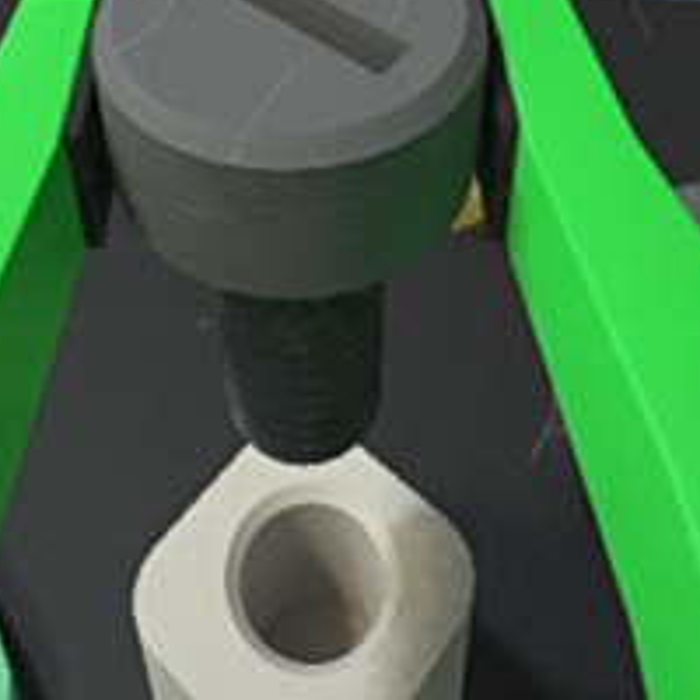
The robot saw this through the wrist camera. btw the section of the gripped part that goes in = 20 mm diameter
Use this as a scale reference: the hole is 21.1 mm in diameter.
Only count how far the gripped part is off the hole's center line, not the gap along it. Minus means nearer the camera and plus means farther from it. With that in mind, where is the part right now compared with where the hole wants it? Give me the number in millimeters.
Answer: +4.4 mm
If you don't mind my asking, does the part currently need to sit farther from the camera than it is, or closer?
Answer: closer
